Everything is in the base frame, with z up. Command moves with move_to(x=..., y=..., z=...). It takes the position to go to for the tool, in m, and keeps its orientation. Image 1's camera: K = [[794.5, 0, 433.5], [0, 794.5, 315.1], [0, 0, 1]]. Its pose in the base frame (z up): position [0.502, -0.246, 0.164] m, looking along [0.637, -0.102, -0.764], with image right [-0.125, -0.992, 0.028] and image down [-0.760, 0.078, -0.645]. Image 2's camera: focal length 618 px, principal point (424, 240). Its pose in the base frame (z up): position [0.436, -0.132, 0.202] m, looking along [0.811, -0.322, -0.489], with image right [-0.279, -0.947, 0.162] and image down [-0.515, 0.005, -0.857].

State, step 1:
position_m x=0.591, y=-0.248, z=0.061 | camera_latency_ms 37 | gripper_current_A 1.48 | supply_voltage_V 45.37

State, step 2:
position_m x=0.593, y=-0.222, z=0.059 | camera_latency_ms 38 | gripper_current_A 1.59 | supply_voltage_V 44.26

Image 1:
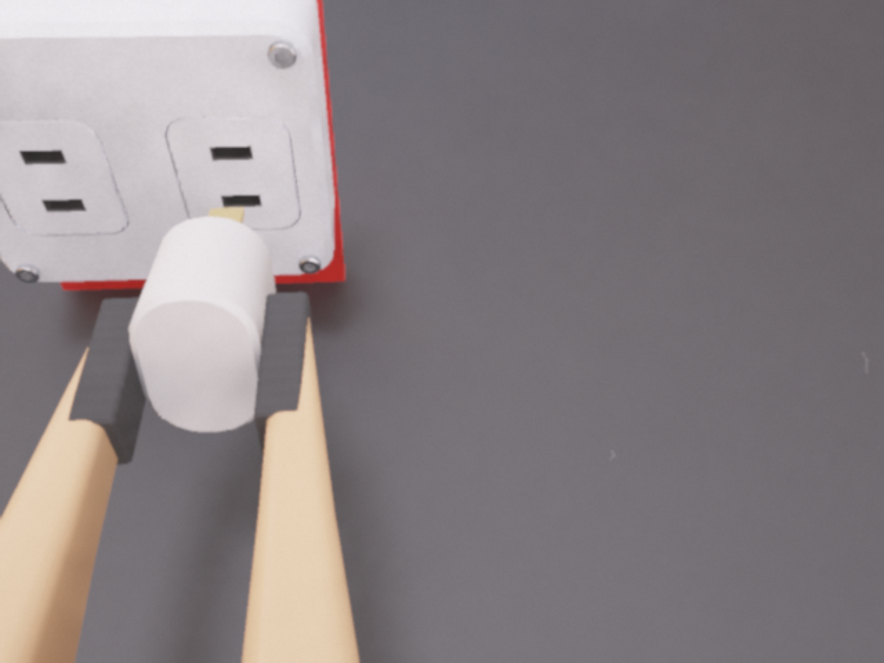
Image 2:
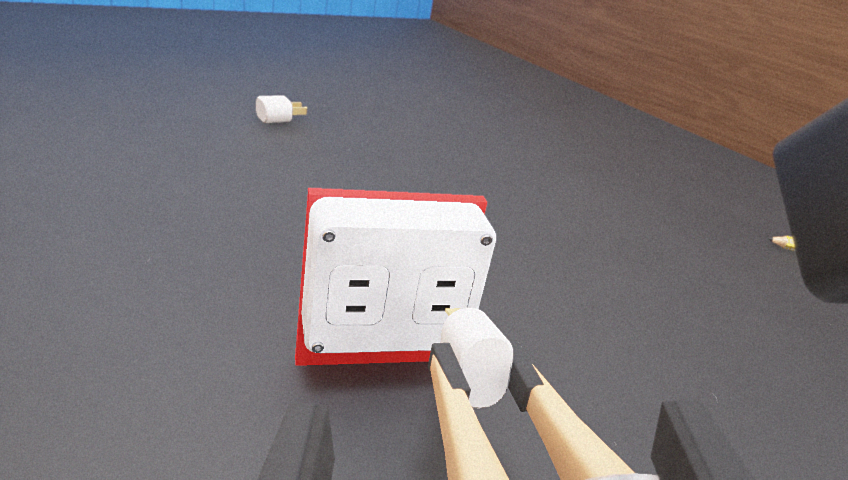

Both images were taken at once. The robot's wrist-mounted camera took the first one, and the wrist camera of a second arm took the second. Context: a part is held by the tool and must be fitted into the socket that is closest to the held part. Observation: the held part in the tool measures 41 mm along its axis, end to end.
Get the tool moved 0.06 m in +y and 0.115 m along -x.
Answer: move_to(x=0.478, y=-0.162, z=0.059)
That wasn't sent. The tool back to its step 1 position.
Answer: move_to(x=0.591, y=-0.248, z=0.061)
